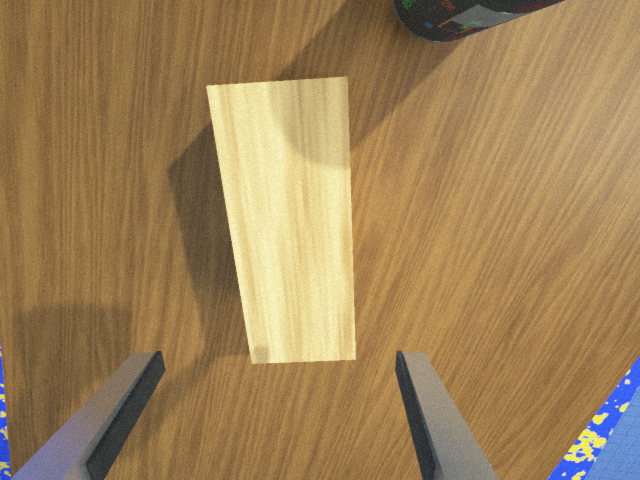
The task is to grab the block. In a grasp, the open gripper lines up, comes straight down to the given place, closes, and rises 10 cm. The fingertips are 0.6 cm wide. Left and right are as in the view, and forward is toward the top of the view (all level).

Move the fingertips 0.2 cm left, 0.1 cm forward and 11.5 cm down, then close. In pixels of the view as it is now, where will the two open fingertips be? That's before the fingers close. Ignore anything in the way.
[244, 215] and [354, 215]

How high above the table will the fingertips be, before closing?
1.7 cm

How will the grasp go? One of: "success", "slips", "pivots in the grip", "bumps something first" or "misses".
success

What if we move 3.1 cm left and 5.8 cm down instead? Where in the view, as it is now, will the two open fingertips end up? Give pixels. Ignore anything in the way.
[145, 263] and [294, 263]

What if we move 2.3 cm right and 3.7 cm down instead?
[271, 289] and [442, 289]

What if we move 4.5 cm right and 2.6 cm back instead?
[332, 432] and [544, 432]

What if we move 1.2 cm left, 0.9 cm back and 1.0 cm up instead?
[106, 415] and [351, 415]

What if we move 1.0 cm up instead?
[146, 388] and [403, 388]

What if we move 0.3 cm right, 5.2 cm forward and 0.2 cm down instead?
[141, 160] and [426, 158]

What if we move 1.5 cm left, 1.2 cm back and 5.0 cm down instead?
[181, 298] and [333, 298]

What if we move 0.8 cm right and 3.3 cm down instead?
[225, 295] and [402, 294]
